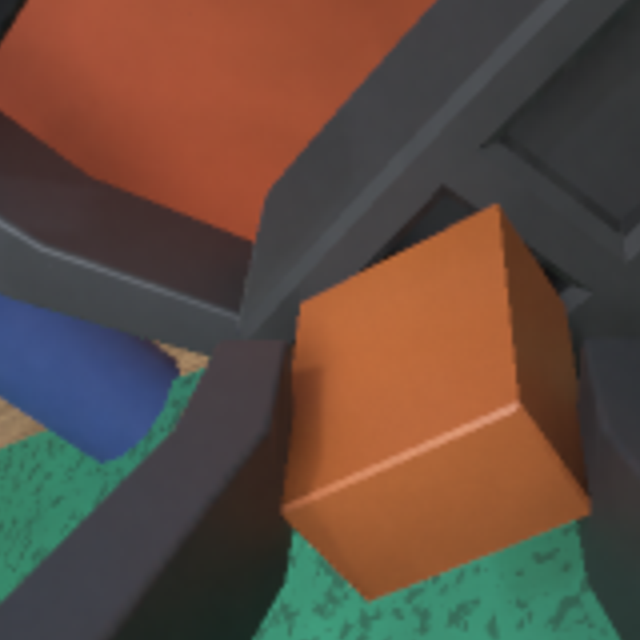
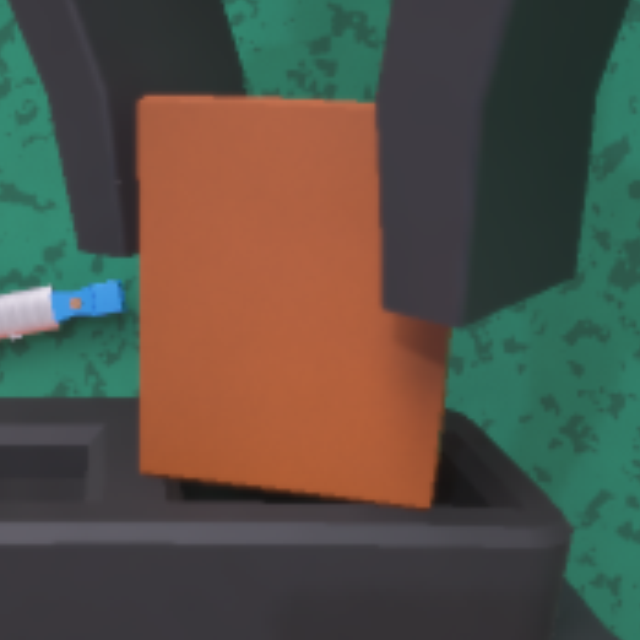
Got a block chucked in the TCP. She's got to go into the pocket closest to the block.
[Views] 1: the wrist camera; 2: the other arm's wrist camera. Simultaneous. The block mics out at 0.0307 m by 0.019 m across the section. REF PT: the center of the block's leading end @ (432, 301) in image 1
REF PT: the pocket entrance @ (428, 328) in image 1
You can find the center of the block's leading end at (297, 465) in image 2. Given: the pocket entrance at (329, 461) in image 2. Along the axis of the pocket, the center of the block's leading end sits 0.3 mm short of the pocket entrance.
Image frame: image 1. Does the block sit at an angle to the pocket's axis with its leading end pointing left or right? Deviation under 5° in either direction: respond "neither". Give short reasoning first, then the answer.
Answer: Leading end at (432, 301)
30 mm back along its center line: (435, 453)
If it were straight, that would be at (433, 454)
The difference has a component of 1.7 px right
At about 8.57 px/mm, that's 1.7 / 8.57 = 0.2 mm
Its back end leans asin(0.2 / 30) = 0° that way
Answer: neither
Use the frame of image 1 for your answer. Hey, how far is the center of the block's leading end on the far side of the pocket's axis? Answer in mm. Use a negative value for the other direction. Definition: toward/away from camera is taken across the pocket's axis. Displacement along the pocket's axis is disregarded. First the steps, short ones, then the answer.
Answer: Image 1: leading end at (432, 301), pocket at (428, 328)
Image 2: leading end at (297, 465), pocket at (329, 461)
Let g be the gap along the axis, d the offset away from image 1's camera, and s the offset to the right in image 1
s ≈ 0.6 mm
In image 1 it looks -3.6 mm out along the axis: 0.61 g + 0.79 d = -3.6
In image 2 it looks -0.8 mm out along the axis: 0.95 g + 0.25 d + 0.2 s = -0.8
Solving: g = 0.3 mm, d = -4.8 mm
Answer: -4.8
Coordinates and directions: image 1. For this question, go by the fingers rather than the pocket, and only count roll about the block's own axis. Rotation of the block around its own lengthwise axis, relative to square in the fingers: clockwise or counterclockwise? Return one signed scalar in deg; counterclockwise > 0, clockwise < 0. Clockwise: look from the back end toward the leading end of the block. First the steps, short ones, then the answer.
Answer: Across its leading end, its midline runs from (342, 346) to (528, 255)
Square in the fingers, that would run from (324, 303) to (540, 301)
So it's rolled about 31° counterclockwise
Answer: 31
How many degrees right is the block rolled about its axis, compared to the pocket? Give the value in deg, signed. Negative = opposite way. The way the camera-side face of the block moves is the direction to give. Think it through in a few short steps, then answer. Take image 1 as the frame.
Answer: Across its leading end, its midline runs from (342, 346) to (528, 255)
Matched to the pocket, that would run from (366, 366) to (505, 231)
So it's rolled about 19° right
Answer: 19
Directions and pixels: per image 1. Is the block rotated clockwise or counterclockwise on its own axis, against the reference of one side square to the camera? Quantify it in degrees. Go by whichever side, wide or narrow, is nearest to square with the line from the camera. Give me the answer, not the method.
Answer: counterclockwise, 30°
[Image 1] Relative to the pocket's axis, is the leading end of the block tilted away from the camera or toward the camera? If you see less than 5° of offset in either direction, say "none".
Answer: none
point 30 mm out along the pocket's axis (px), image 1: (428, 481)
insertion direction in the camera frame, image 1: [-0.01, -0.68, 0.73]
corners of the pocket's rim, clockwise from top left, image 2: (173, 429), (444, 435), (503, 501), (185, 495)
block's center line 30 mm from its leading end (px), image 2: (310, 194)
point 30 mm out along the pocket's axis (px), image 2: (346, 197)
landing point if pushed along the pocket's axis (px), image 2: (297, 468)
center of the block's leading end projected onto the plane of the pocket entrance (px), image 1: (432, 300)
